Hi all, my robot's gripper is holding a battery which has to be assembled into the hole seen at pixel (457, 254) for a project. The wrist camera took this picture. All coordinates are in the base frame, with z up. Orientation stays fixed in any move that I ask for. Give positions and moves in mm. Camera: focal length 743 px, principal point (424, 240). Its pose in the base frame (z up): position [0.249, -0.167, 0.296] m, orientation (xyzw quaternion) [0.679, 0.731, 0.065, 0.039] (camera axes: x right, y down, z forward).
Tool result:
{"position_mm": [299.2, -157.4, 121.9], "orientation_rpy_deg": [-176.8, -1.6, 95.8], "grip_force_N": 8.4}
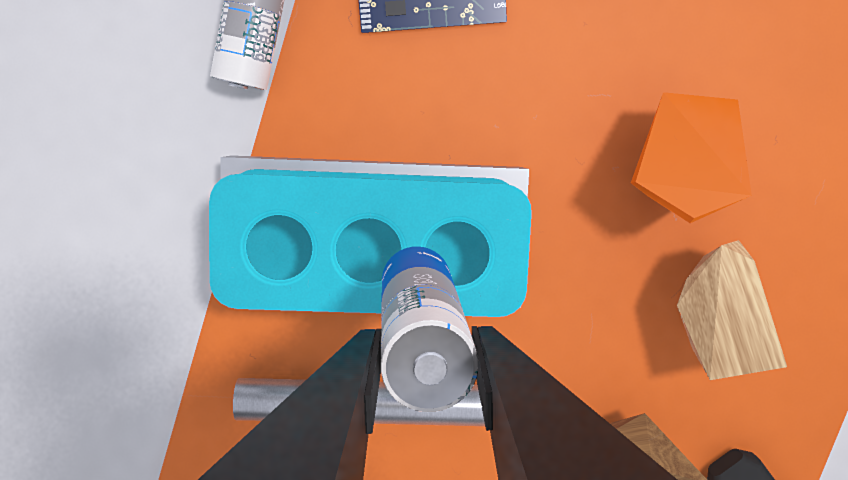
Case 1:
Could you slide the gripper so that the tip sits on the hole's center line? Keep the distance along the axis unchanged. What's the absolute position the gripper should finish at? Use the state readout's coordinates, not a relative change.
[294.5, -143.4, 121.9]

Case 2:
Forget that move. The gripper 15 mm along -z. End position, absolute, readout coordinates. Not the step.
[299.2, -157.4, 106.9]
